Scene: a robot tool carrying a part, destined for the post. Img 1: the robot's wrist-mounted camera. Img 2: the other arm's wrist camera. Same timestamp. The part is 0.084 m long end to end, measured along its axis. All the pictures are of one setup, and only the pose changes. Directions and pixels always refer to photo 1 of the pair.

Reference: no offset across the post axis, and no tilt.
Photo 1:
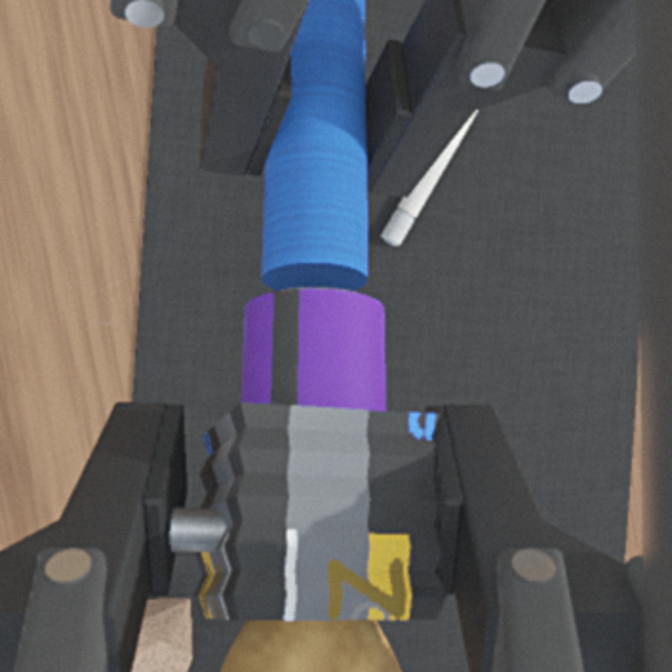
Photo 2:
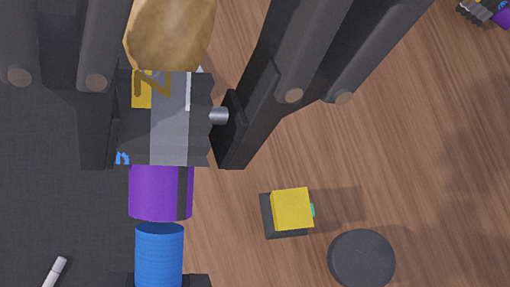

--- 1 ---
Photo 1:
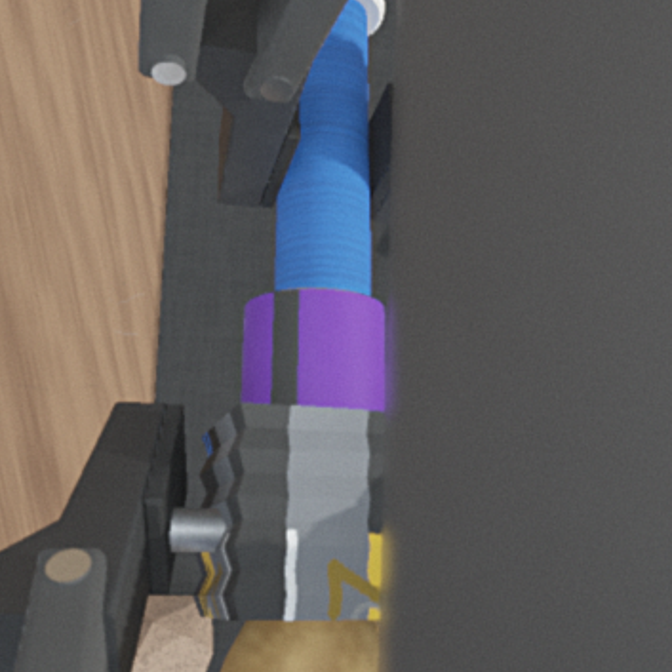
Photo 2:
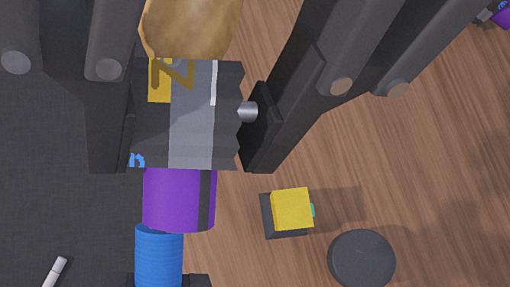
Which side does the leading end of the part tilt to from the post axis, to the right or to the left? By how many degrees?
0 degrees

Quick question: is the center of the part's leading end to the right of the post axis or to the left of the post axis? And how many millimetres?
left, 1.3 mm

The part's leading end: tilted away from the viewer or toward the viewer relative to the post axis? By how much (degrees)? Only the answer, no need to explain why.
0 degrees

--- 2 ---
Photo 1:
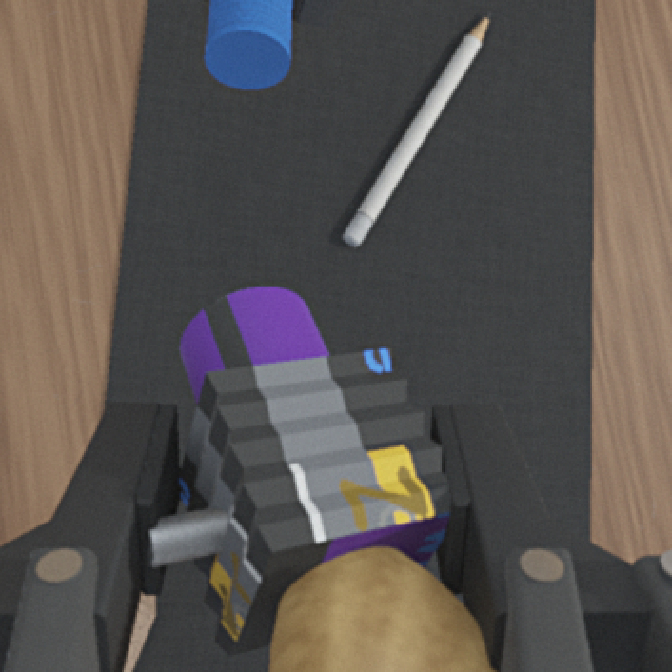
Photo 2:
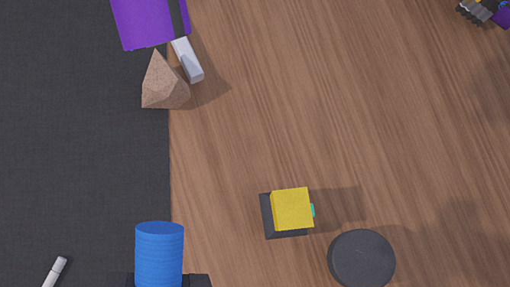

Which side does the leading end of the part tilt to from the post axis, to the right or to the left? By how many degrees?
left, 19 degrees

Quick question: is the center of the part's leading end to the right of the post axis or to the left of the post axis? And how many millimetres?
right, 2.3 mm

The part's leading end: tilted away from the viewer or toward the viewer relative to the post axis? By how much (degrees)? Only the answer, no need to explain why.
away, 13 degrees

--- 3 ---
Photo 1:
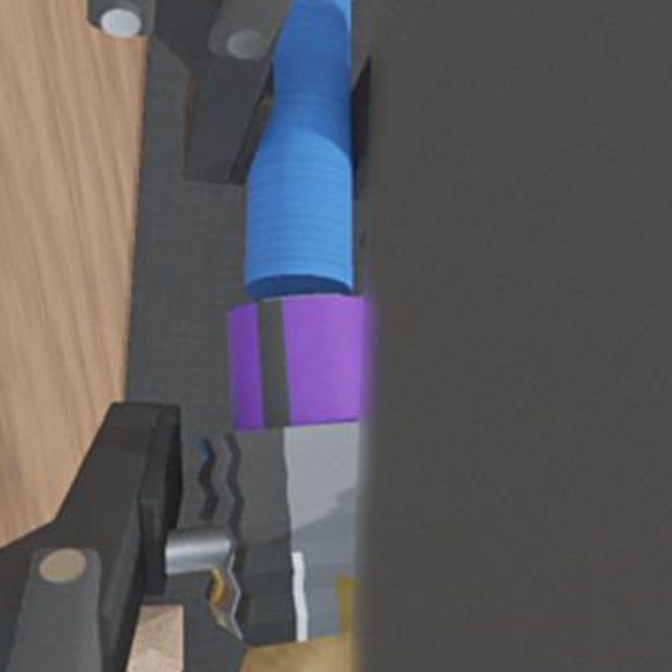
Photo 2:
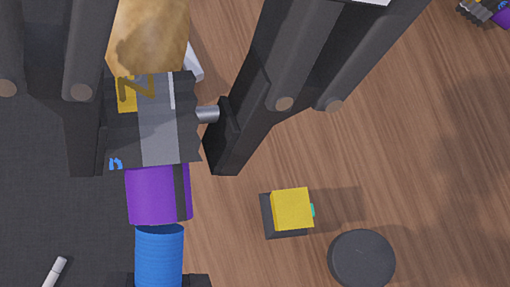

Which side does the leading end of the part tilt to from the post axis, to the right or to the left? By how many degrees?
left, 5 degrees

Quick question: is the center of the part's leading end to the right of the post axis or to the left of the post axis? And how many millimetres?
0.0 mm

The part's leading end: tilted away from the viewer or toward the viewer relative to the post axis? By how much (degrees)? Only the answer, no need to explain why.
toward, 8 degrees

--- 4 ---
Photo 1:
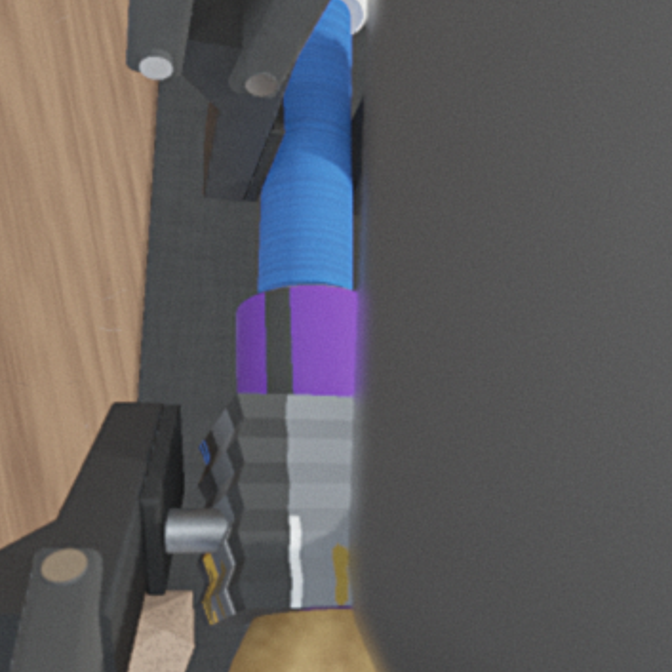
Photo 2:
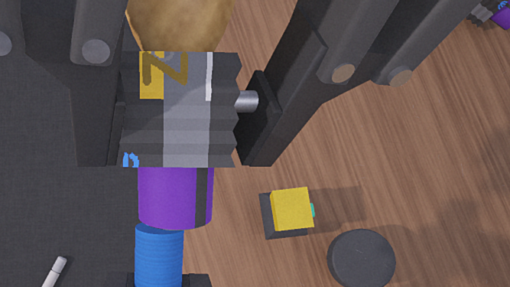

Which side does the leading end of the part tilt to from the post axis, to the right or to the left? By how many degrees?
left, 3 degrees

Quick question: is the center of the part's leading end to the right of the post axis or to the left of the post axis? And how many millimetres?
0.0 mm

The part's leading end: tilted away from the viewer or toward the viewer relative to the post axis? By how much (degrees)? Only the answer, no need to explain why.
away, 5 degrees

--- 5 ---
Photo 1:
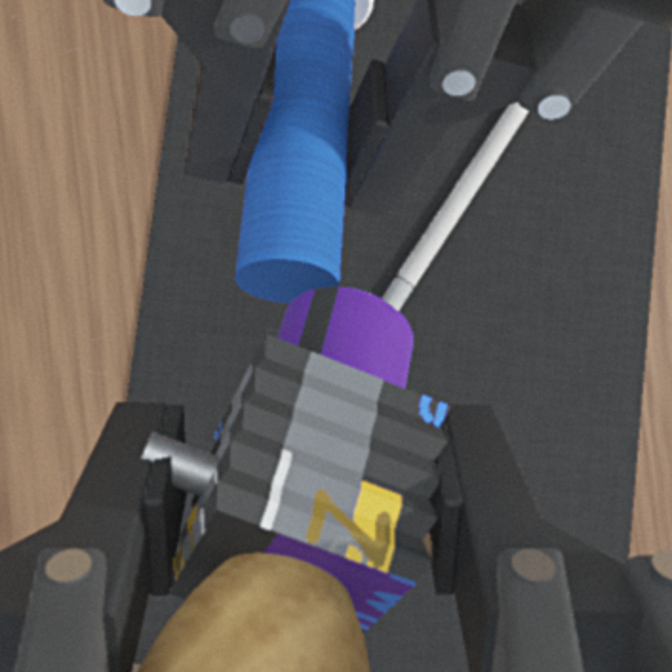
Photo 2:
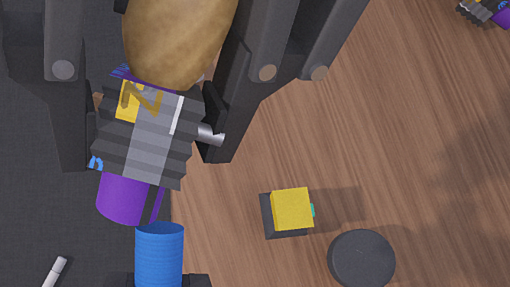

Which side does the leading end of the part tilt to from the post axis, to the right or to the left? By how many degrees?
right, 9 degrees

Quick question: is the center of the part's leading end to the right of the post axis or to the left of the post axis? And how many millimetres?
right, 9.9 mm

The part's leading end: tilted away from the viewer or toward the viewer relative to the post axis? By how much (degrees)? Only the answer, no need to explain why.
away, 18 degrees
